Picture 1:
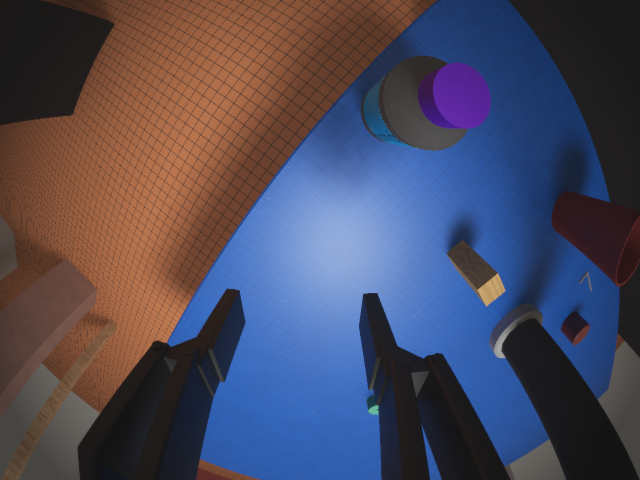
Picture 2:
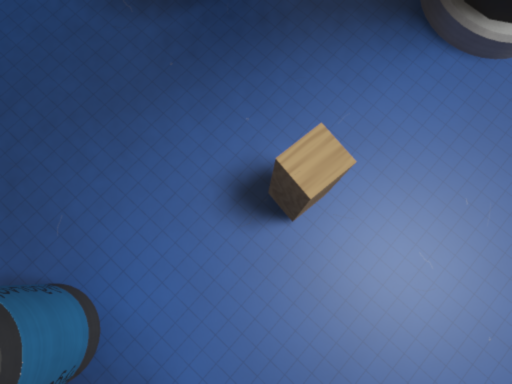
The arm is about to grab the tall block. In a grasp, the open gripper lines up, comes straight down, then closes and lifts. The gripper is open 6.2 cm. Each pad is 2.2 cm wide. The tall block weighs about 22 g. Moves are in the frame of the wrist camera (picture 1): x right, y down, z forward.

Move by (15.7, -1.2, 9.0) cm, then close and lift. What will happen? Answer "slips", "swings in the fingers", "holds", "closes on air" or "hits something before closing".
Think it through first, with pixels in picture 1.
Open fingertips: (444, 265) and (495, 264)
Their height above the table: 1.9 cm
Way in: clear.
The fingers overlap it by 4.7 cm from their tips.
Width at the pads: 3.2 cm
Once gripped, the pads press on it head-on.
Weight: about 22 g
Center of mass: (474, 270), 0.1 cm horizontally from the middle of where it's gripped
The pads can hold that.
Answer: holds

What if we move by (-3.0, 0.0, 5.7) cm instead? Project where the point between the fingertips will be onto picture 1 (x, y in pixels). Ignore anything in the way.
(266, 288)

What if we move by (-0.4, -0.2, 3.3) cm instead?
(297, 292)
